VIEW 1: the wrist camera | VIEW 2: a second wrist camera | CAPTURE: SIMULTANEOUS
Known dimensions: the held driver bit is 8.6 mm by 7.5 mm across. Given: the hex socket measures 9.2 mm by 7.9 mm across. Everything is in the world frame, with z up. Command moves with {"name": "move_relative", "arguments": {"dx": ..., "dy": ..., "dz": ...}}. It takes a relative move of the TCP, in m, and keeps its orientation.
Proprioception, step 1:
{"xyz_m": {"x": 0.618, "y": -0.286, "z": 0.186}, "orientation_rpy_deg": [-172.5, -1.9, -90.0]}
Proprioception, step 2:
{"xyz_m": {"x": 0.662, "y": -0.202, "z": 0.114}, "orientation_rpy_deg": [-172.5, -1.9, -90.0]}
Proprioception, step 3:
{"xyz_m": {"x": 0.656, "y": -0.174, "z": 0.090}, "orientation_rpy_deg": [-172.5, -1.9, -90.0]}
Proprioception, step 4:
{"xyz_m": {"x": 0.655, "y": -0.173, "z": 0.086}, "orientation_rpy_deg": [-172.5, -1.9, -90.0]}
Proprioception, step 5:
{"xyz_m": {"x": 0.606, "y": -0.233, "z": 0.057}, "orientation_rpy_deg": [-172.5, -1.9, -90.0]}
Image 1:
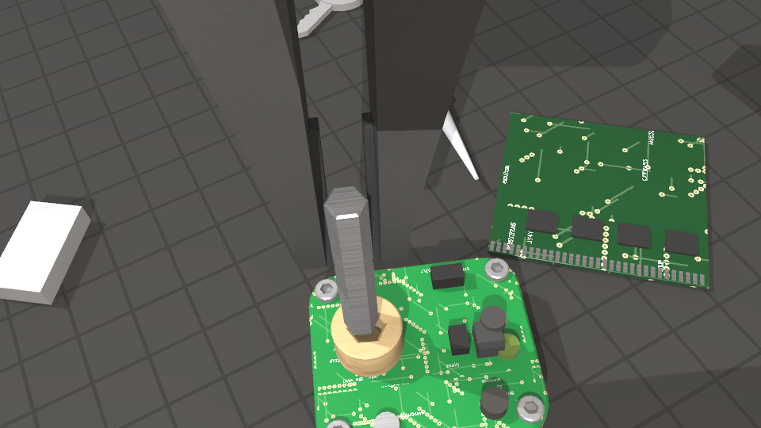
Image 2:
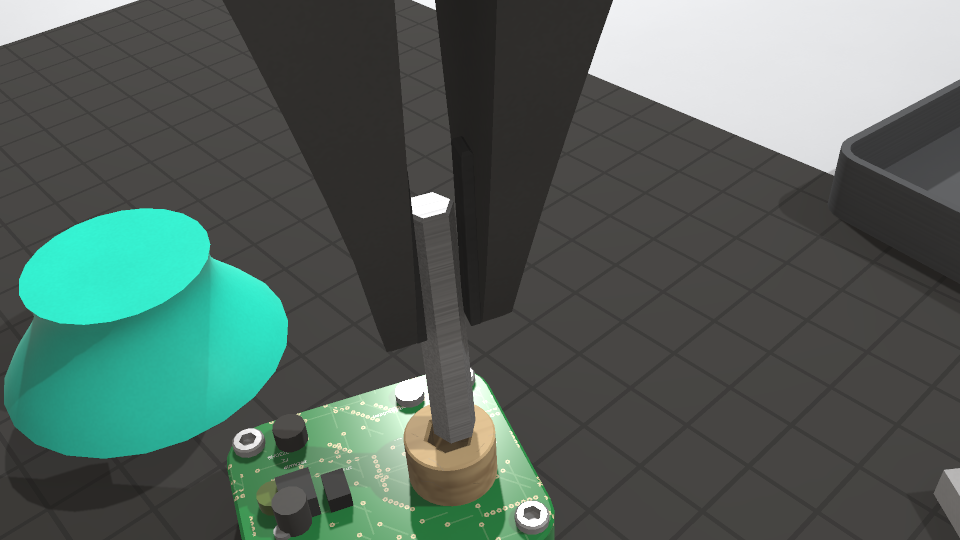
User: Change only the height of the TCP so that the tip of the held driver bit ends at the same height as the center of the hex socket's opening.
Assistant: {"name": "move_relative", "arguments": {"dx": 0.000, "dy": 0.000, "dz": -0.001}}
